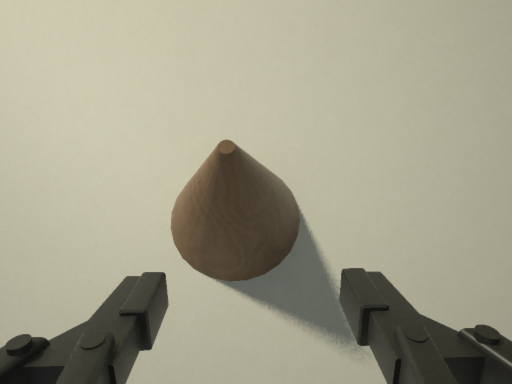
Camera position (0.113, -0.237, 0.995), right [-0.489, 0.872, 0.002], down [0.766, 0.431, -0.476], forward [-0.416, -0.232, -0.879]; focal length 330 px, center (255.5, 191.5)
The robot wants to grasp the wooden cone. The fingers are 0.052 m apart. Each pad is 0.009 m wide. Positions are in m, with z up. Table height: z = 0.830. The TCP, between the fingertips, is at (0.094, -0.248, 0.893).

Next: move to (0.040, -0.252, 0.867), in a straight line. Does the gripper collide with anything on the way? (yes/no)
yes

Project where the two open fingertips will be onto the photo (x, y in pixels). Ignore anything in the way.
(247, 190) and (364, 188)
